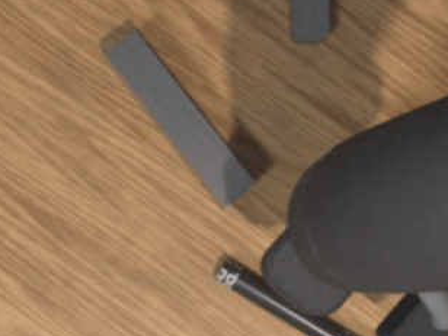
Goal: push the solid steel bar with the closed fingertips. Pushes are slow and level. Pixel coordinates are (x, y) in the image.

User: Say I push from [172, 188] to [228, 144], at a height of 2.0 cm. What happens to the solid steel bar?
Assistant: It slides, and turns counterclockwise by about 30° (seen from above).
